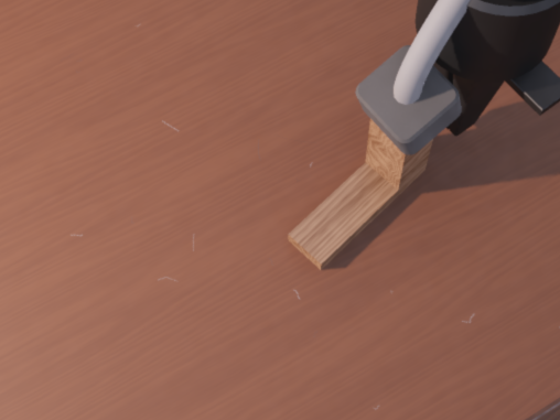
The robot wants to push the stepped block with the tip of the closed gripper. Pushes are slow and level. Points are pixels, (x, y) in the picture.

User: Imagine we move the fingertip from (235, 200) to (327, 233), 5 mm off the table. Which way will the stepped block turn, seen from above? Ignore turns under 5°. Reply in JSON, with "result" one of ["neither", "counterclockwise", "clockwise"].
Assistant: {"result": "counterclockwise"}
